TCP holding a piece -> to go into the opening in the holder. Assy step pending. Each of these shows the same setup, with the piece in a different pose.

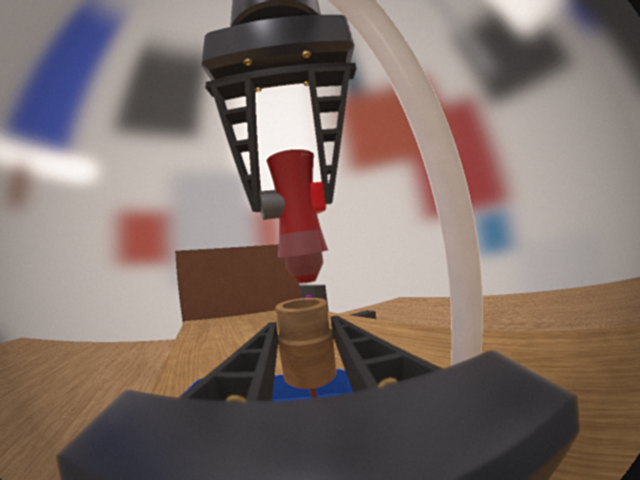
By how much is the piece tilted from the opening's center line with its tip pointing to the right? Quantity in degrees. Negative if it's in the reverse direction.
2

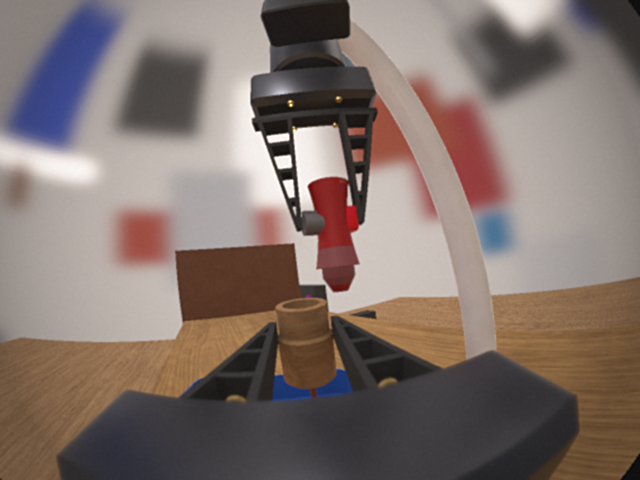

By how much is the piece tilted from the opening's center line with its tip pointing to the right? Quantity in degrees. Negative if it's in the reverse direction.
0

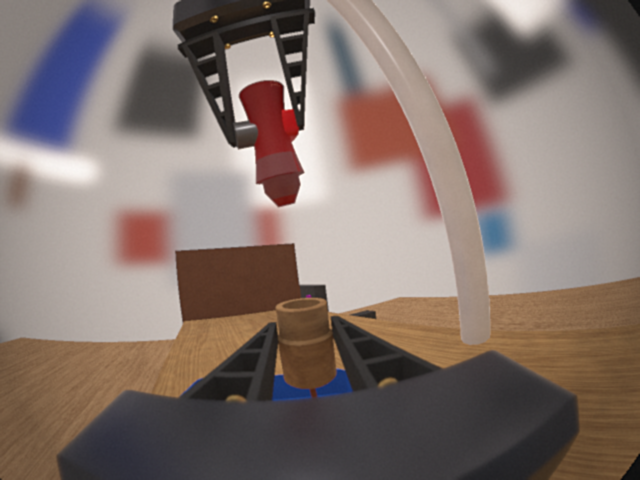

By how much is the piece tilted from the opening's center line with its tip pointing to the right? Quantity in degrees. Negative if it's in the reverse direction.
7

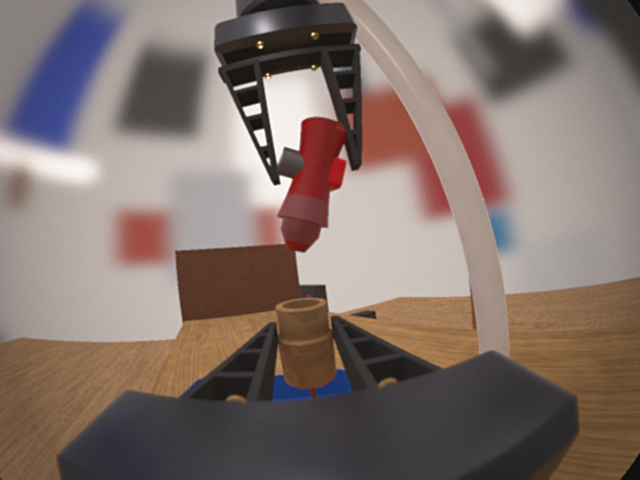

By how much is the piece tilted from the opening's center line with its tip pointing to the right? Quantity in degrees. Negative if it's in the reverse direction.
-19

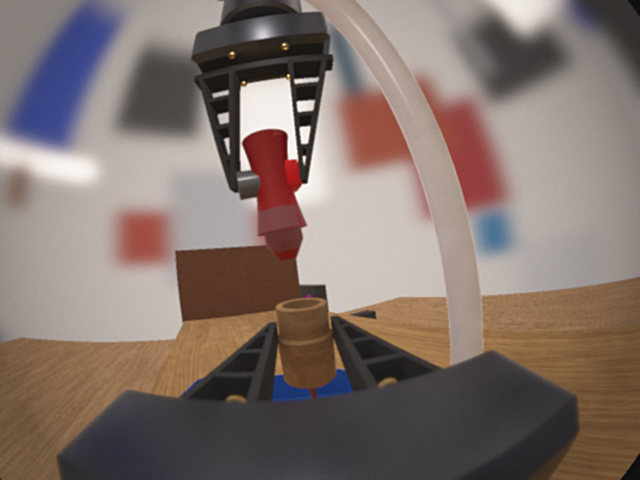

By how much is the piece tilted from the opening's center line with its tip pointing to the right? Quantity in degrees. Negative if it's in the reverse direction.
6

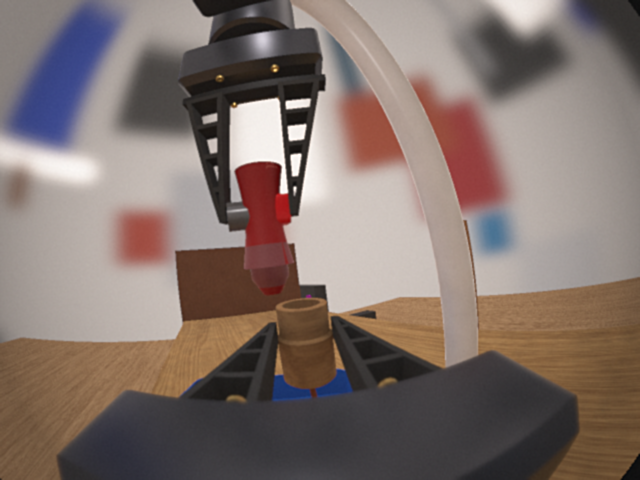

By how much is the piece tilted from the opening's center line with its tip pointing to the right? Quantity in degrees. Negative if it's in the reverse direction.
1
